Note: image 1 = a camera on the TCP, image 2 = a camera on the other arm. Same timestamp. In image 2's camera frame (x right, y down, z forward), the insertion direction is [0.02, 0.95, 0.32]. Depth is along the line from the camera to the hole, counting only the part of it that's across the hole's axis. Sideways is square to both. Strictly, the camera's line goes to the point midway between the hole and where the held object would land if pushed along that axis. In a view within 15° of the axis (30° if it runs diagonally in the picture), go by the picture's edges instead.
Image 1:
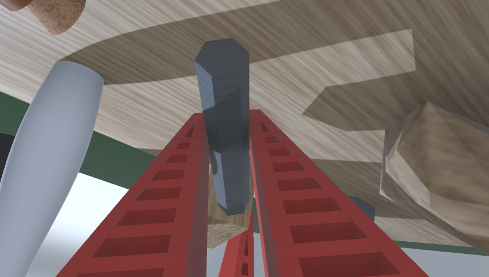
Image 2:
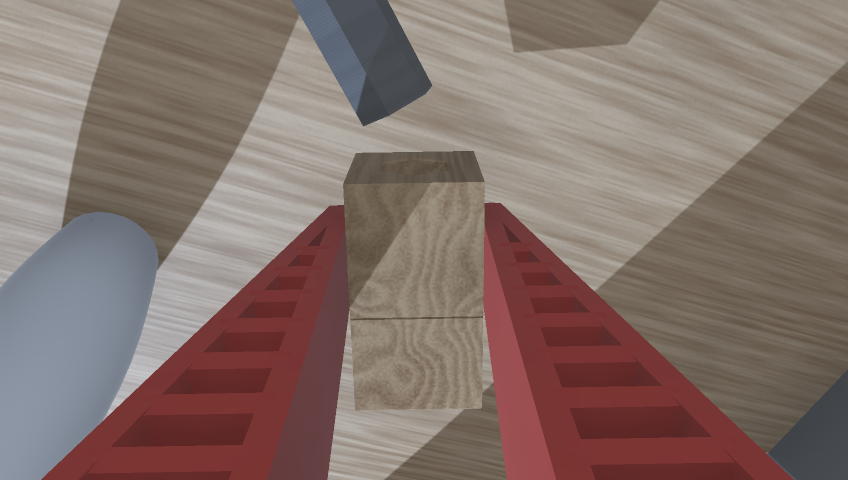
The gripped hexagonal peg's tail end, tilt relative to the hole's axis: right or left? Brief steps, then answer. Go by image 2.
Leading end at (398, 105)
10 mm back along its center line: (371, 56)
If it were straight, that would be at (396, 49)
The difference has a component of 25.8 px left
At about 5.58 px/mm, that's 25.8 / 5.58 = 4.6 mm
Its tail end leans asin(4.6 / 10) = 27° that way, so its leading end points right
Answer: Left
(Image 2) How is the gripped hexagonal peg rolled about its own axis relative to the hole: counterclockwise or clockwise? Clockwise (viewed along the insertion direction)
Clockwise
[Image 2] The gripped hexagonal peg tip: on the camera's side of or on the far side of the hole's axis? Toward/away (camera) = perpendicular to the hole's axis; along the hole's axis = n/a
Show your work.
Image 2: leading end at (398, 105), hole at (414, 166)
Image 1: leading end at (233, 201), hole at (229, 195)
Let g be the gap along the axis, d the offset away from image 2's camera, and s the offset to the right in image 2
s ≈ -2.8 mm
In image 2 it looks 11.1 mm out along the axis: 0.98 g + 0.22 d = 11.1
In image 1 it looks 3.4 mm across the axis (down is positive): -0.64 d + 0.77 s = 3.4
Solving: g = 13.3 mm, d = -8.7 mm
Answer: Camera's side
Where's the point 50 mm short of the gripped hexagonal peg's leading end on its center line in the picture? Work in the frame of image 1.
(229, 144)
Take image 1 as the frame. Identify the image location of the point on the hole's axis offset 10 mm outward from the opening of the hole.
(238, 188)
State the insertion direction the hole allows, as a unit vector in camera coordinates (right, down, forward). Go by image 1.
[-0.45, 0.42, 0.79]
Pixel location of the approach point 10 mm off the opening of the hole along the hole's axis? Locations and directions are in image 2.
(413, 116)
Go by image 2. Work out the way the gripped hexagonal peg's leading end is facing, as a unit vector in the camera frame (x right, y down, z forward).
[0.48, 0.84, 0.28]
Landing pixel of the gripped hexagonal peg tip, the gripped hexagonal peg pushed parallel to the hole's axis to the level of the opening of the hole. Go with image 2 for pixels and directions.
(400, 176)
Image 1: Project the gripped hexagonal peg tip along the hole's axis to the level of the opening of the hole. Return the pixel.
(222, 209)
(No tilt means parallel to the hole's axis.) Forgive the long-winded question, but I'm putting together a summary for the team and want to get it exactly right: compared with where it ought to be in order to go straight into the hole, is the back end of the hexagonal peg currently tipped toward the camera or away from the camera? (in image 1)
Toward
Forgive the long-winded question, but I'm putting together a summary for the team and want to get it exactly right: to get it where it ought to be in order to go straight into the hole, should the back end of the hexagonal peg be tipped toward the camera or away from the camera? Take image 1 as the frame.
Away
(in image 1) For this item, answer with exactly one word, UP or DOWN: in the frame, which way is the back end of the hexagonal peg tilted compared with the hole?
UP
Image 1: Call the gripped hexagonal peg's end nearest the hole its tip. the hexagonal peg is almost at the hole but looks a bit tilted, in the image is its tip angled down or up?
its tip is angled down.
